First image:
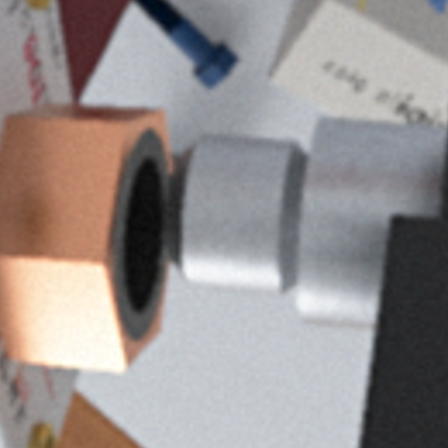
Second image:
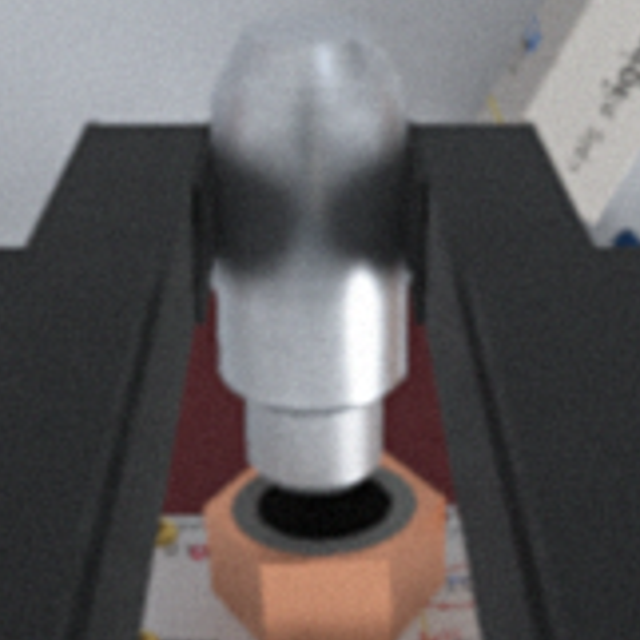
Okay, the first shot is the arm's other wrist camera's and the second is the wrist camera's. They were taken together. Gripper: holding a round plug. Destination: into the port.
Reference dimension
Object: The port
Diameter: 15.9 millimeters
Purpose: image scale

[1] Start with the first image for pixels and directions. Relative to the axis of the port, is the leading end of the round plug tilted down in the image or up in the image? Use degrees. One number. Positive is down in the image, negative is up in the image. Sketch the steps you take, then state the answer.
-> Leading end at (177, 208)
20 mm back along its center line: (372, 225)
If it were straight, that would be at (372, 221)
The difference has a component of 3.5 px down in the image
At about 10.01 px/mm, that's 3.5 / 10.01 = 0.3 mm
Its rear end leans asin(0.3 / 20) = 1° that way, so its leading end points up in the image
So: -1

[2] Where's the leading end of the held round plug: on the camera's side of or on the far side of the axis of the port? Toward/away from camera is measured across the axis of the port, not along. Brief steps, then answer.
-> The first image: leading end at (177, 208), port at (144, 235)
The second image: leading end at (315, 469), port at (324, 504)
Let g be the gap along the axis, d the offset away from the first image's camera, and s the offset downward in the first image
s ≈ -2.9 mm
In the first image it looks 3.2 mm out along the axis: 0.97 g + 0.26 d = 3.2
In the second image it looks -0.8 mm across the axis (right is positive): 0.68 d + 0.74 s = -0.8
Solving: g = 2.8 mm, d = 2.0 mm
So: far side

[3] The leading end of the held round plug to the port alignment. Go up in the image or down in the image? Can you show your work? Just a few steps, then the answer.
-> Leading end at (177, 208), port at (144, 235)
Gap along the axis ≈ 2.8 mm
Pushed straight in, it lands at (151, 206)
Its miss has a component of 29.2 px up in the image
Scale that way ≈ 9.9 px/mm
Offset = 29.2 / 9.9 = 2.9 mm
So: down
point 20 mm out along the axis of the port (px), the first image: (340, 249)
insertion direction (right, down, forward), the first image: [-1.00, -0.07, -0.01]
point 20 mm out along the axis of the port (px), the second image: (316, 353)
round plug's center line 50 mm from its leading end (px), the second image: (307, 60)
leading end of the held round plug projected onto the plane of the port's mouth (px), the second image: (316, 488)
